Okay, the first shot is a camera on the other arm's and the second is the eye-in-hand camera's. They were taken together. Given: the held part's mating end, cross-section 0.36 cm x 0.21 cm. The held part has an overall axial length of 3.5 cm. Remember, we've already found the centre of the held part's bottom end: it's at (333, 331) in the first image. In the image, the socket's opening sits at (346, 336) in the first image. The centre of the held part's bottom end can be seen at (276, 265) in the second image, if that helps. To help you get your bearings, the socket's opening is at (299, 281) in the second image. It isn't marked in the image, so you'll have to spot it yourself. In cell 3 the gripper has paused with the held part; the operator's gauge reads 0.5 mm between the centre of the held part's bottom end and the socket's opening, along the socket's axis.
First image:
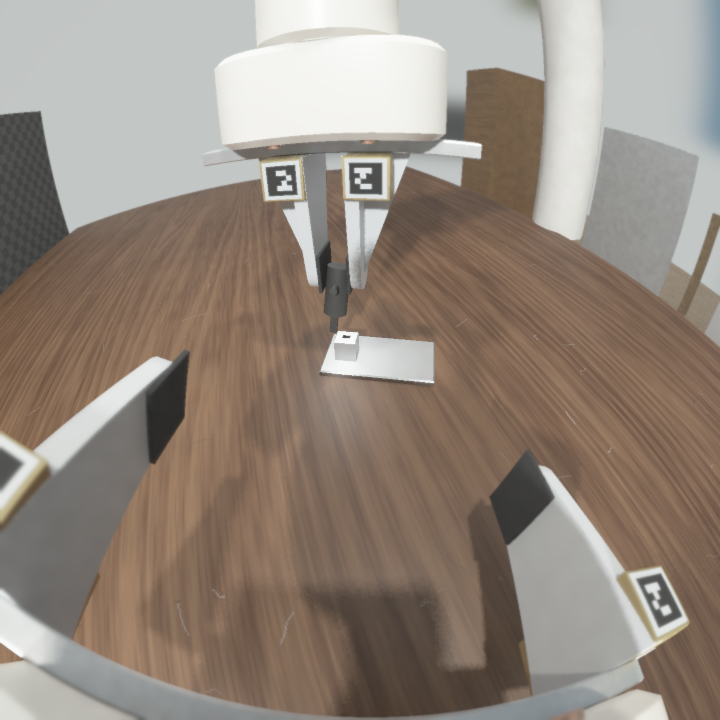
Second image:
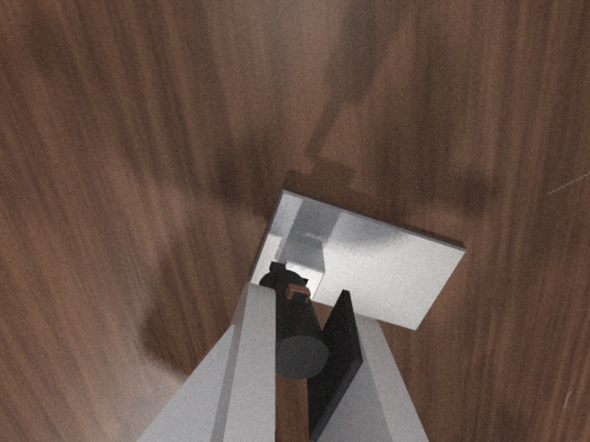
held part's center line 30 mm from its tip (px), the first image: (338, 275)
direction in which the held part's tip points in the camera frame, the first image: [-0.12, 0.83, 0.55]
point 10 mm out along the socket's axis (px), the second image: (300, 305)
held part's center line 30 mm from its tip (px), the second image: (295, 340)
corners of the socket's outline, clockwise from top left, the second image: (294, 274), (309, 279), (305, 287), (290, 282)
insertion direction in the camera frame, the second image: [0.00, -0.46, 0.89]
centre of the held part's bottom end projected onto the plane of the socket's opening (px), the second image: (276, 264)
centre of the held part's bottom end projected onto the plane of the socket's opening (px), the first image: (333, 332)

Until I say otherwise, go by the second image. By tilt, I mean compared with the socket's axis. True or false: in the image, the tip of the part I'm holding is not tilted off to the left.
False

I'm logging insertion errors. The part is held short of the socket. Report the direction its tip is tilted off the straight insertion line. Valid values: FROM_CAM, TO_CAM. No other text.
FROM_CAM

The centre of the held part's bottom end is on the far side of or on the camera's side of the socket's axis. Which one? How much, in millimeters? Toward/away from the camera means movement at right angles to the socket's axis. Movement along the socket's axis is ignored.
camera's side, 4.9 mm

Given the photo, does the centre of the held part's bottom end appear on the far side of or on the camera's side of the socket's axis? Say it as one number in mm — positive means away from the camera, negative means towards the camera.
-4.9

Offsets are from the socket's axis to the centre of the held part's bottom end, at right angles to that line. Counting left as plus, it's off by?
6.1 mm

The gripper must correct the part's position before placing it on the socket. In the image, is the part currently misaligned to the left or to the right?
To the left

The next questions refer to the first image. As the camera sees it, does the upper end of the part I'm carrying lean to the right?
Yes

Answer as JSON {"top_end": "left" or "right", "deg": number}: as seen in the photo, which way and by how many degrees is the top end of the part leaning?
{"top_end": "right", "deg": 9}
